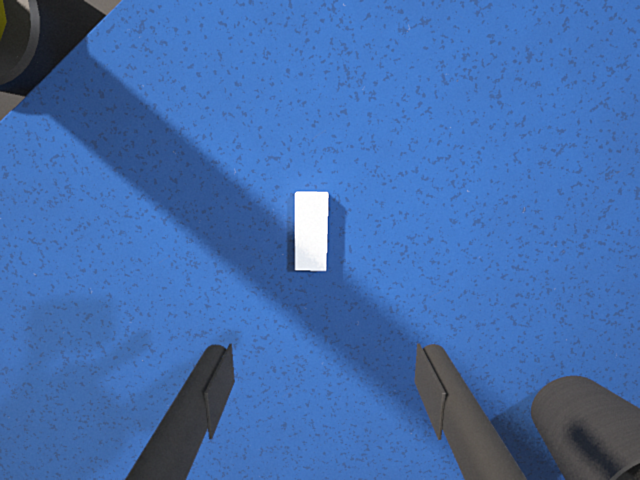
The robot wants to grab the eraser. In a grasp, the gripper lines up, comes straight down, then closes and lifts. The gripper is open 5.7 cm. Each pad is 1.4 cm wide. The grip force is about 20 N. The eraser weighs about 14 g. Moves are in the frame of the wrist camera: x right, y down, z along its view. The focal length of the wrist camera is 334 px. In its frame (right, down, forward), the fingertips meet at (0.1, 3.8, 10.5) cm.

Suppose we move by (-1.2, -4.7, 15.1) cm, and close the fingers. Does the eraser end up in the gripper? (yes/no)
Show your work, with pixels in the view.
Open fingertips: (269, 229) and (343, 228)
Their height above the table: 0.4 cm
Way in: clear.
The fingers overlap it by 0.9 cm from their tips.
Width at the pads: 2.3 cm
Once gripped, the pads press on it head-on.
Weight: about 14 g
Center of mass: (311, 231), 0.2 cm horizontally from the middle of where it's gripped
The pads can hold that.
Answer: yes

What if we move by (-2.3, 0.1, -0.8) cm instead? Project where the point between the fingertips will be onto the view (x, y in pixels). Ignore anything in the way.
(245, 376)

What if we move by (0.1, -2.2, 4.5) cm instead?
(326, 276)

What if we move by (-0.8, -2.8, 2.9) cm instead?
(302, 266)
